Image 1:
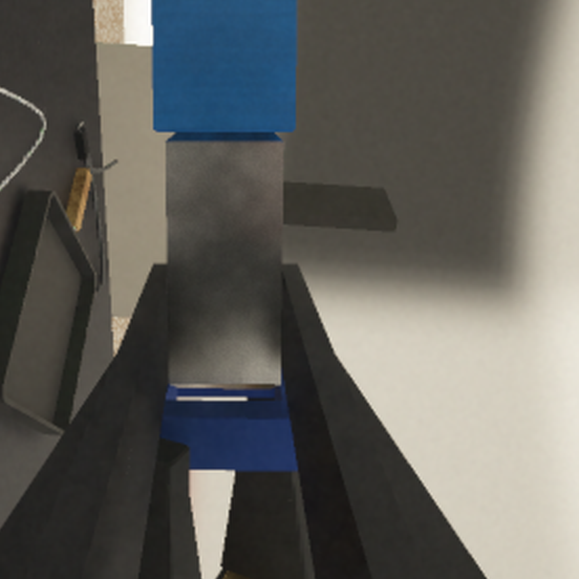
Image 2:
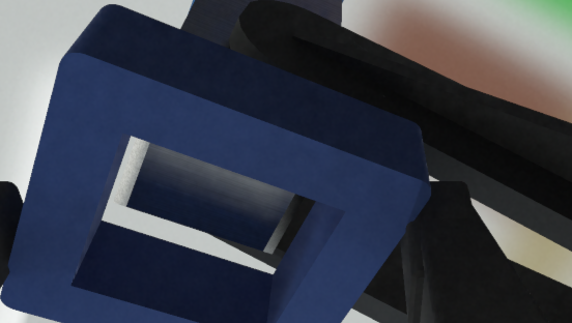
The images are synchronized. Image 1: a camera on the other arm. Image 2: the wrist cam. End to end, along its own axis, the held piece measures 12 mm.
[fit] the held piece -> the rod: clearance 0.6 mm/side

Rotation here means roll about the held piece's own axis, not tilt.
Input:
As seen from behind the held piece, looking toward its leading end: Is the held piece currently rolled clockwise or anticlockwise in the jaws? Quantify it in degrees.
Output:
clockwise, 25°

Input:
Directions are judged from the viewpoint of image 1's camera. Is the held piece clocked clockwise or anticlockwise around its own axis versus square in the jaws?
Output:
anticlockwise
